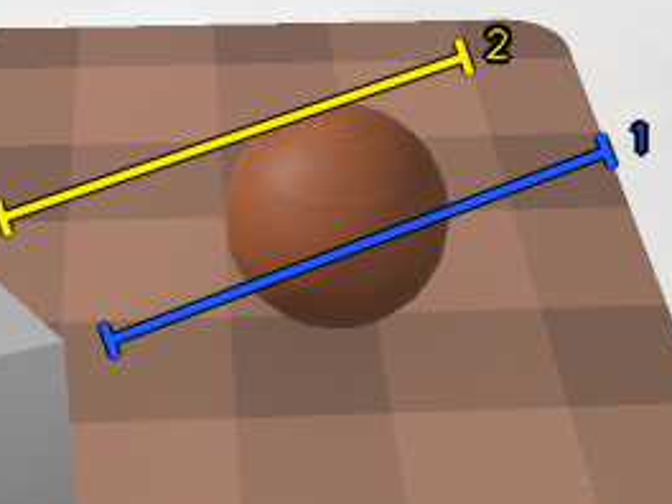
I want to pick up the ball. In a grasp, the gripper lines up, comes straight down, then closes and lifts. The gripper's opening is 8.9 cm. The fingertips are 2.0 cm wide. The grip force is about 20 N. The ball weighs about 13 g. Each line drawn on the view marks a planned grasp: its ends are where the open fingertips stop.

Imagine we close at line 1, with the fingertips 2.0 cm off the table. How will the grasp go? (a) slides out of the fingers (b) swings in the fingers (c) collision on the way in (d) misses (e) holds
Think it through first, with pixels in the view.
Open fingertips: (109, 340) and (606, 151)
Way in: clear.
The fingers overlap it by 1.4 cm from their tips.
Width at the pads: 3.2 cm
Once gripped, the pads press on it about 15° from head-on.
Weight: about 13 g
Center of mass: (336, 215), 0.9 cm horizontally from the middle of where it's gripped
The pads can hold that.
Answer: e
